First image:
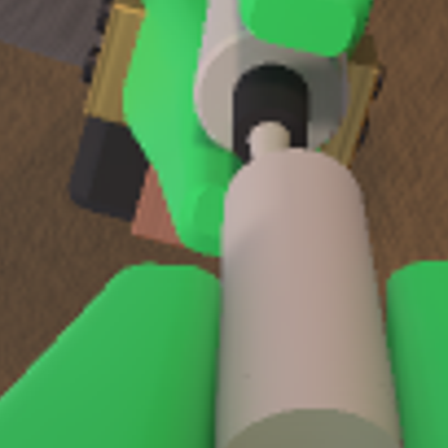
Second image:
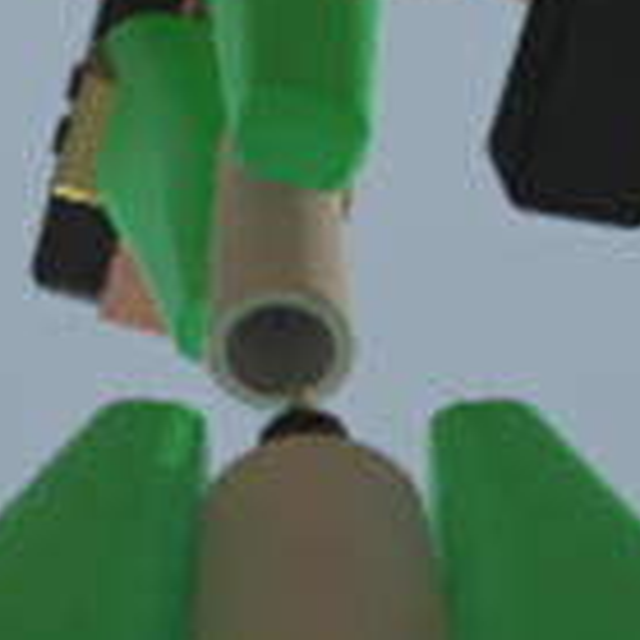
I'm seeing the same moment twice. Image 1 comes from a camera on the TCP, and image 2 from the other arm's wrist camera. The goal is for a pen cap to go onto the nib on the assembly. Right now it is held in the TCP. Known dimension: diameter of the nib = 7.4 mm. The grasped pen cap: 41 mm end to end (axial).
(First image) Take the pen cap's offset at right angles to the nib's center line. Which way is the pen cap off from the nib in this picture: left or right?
right
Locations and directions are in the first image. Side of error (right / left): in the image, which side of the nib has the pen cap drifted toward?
Right
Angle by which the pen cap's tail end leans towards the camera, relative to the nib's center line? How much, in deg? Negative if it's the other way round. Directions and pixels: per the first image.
+1.0
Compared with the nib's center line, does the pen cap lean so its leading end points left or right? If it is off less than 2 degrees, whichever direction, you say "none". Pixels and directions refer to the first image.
none
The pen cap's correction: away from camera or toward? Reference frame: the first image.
Toward the camera.
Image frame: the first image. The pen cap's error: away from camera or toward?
Away from the camera.
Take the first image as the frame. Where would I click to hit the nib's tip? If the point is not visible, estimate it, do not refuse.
(268, 172)
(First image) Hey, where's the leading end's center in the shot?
(293, 208)
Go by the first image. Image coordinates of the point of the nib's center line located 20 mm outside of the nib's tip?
(264, 283)
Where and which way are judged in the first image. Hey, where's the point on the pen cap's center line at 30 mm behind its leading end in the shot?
(305, 394)
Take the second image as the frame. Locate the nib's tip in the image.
(300, 399)
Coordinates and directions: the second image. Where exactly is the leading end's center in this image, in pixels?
(279, 352)
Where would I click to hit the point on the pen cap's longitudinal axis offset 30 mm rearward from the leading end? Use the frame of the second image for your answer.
(278, 197)
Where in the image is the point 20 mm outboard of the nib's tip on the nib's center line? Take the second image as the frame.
(290, 287)
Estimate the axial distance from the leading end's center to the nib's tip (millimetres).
3 mm
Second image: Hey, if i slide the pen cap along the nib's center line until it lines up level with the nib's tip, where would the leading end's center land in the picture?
(280, 370)
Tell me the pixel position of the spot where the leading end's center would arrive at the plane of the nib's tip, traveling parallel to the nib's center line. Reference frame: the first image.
(293, 192)
